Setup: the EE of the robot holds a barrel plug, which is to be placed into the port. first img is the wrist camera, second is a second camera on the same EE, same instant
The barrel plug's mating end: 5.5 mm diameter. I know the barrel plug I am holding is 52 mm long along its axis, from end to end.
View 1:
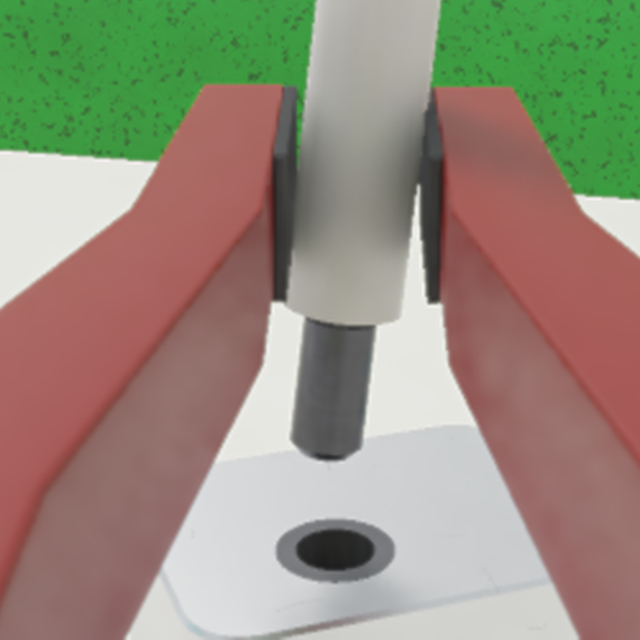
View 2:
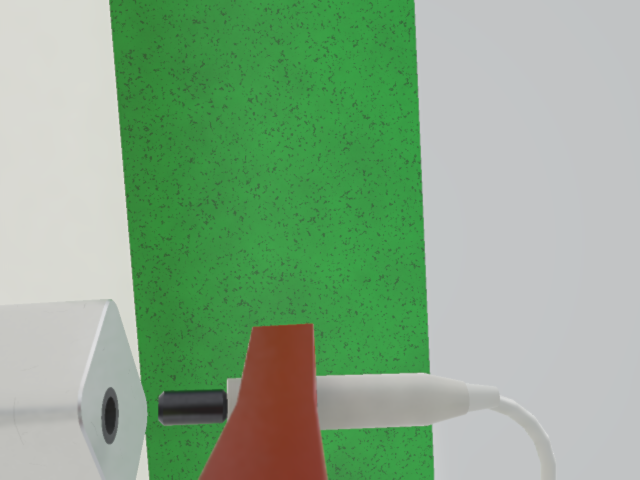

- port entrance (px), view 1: (335, 550)
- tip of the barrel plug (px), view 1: (324, 452)
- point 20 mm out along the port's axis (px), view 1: (337, 300)
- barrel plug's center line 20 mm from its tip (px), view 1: (356, 187)
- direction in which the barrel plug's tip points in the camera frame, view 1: [-0.12, 0.99, 0.10]
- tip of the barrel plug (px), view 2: (158, 408)
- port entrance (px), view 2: (110, 415)
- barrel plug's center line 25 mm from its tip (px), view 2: (311, 403)
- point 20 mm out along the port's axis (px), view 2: (233, 408)
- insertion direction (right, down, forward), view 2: [-1.00, 0.06, -0.01]
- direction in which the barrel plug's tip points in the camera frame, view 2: [-0.99, -0.01, -0.16]
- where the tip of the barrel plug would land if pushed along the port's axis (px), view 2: (109, 411)
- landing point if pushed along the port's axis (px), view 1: (324, 550)
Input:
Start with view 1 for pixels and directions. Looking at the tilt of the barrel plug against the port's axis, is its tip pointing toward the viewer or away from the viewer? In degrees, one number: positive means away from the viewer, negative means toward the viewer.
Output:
-7.4
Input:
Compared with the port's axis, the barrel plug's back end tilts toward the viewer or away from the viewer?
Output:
away
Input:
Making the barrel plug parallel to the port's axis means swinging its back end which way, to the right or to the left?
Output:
left
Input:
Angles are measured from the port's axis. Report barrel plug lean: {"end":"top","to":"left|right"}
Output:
{"end":"top","to":"right"}
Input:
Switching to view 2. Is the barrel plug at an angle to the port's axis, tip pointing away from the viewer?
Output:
no
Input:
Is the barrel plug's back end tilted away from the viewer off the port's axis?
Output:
yes
